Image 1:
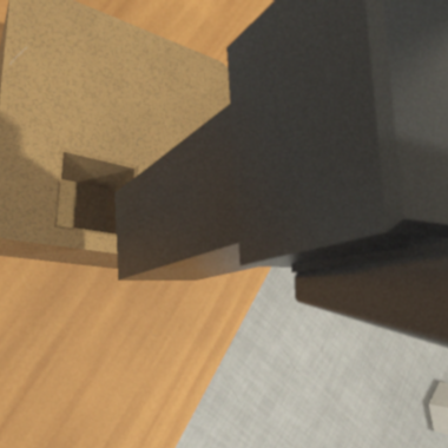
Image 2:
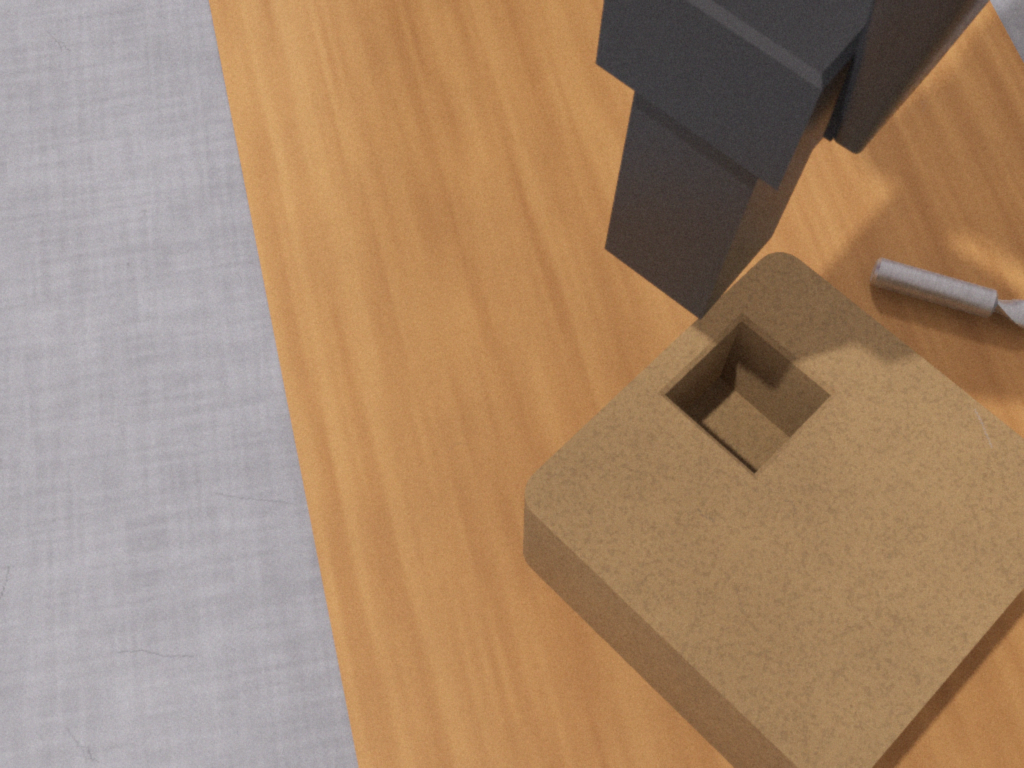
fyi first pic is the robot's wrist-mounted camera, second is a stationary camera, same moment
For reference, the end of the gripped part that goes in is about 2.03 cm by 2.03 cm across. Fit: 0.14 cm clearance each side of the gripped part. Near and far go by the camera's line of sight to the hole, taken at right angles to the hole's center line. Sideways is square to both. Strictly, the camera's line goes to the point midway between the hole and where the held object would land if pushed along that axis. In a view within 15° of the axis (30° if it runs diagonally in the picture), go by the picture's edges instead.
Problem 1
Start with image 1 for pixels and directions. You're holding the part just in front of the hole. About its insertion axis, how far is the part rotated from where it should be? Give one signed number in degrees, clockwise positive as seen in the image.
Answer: -5°
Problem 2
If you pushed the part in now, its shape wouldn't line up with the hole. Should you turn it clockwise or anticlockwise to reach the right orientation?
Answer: Turn it clockwise.
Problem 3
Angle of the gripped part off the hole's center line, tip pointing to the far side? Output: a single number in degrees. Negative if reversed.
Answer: -3
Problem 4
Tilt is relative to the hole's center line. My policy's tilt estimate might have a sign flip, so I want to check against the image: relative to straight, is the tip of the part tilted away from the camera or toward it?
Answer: The tip is tilted toward the camera.
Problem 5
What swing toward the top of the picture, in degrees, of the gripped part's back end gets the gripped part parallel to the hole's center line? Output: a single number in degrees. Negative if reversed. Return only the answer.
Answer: -1
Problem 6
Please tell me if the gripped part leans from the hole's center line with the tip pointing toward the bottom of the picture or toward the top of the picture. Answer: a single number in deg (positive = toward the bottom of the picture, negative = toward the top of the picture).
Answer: 1
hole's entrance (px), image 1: [98, 194]
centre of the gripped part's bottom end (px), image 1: [156, 238]
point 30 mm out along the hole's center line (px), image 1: [133, 167]
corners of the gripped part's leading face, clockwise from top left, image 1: [114, 192], [191, 202], [195, 280], [118, 280]
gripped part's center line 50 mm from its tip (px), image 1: [305, 173]
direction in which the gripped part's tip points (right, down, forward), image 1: [-0.54, 0.11, 0.83]
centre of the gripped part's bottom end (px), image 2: [688, 242]
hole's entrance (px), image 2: [748, 393]
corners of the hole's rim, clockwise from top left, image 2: [665, 392], [742, 318], [832, 393], [755, 472]
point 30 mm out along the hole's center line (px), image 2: [781, 324]
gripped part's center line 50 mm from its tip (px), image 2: [748, 62]
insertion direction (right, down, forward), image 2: [0.00, 0.40, 0.91]
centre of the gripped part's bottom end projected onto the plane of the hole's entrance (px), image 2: [661, 342]
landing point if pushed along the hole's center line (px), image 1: [106, 256]
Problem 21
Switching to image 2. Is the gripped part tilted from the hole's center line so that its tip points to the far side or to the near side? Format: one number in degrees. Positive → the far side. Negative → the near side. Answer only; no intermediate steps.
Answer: 2
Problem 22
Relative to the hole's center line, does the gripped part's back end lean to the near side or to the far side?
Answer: near side
